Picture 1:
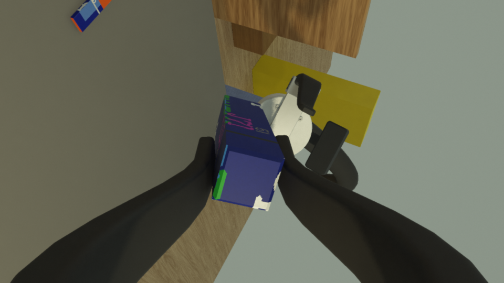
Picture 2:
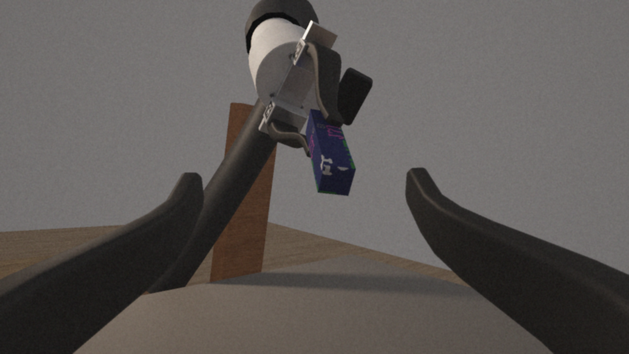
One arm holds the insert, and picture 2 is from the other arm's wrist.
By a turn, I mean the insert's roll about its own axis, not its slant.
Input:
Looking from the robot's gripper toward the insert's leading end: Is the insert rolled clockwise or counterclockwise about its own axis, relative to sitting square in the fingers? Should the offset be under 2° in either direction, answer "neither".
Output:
clockwise
